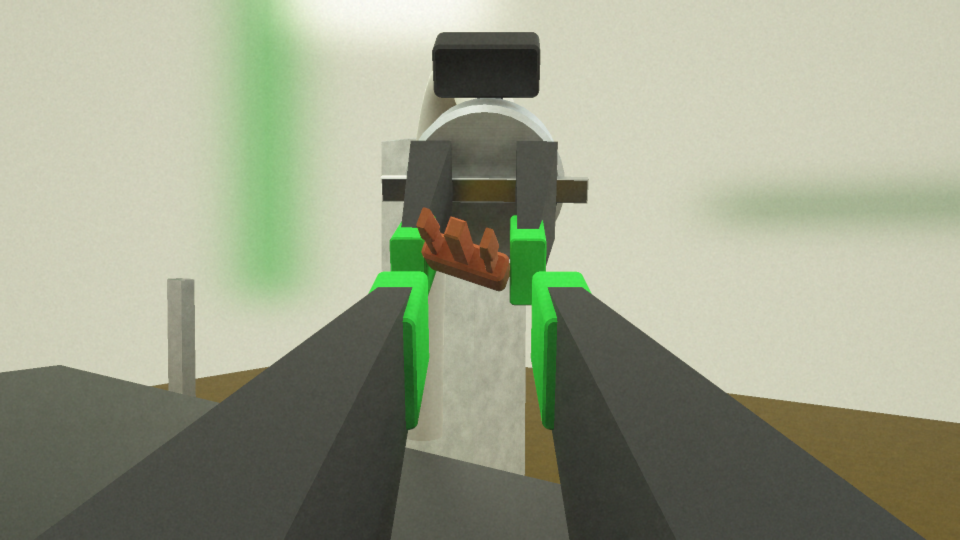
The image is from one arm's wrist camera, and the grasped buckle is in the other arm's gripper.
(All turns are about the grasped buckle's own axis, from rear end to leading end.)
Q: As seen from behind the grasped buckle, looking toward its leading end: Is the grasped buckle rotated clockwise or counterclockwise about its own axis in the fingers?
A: counterclockwise

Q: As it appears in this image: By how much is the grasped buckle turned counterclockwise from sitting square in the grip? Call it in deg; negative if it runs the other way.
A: -18
